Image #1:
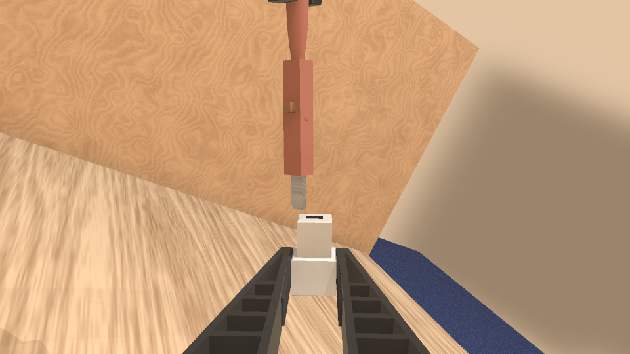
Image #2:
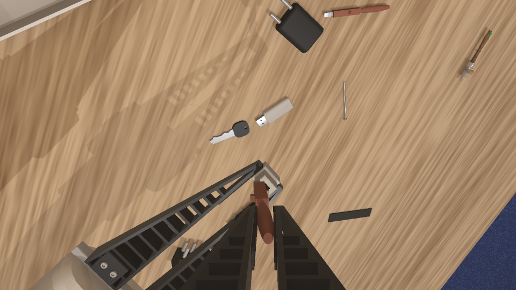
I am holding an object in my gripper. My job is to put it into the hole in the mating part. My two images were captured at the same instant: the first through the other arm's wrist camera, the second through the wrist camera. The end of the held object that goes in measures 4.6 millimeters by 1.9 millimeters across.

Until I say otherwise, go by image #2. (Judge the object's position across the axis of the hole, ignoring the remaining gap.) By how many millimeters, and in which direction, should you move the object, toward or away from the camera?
3 mm away from the camera
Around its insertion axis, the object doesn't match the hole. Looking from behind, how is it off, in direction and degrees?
Clockwise by 40°
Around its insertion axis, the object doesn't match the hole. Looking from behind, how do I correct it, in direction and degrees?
Counter-clockwise by 40°
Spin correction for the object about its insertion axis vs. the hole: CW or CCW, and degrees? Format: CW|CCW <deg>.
CCW 40
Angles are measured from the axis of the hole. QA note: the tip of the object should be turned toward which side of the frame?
Right
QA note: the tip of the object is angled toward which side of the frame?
Left
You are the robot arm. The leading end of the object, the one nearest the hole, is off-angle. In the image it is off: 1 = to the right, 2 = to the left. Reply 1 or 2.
2
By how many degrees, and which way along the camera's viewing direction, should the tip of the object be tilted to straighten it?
5° toward the camera
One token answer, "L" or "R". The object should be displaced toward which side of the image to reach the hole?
R
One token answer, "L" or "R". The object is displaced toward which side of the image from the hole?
L
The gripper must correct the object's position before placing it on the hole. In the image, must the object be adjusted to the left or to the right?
To the right
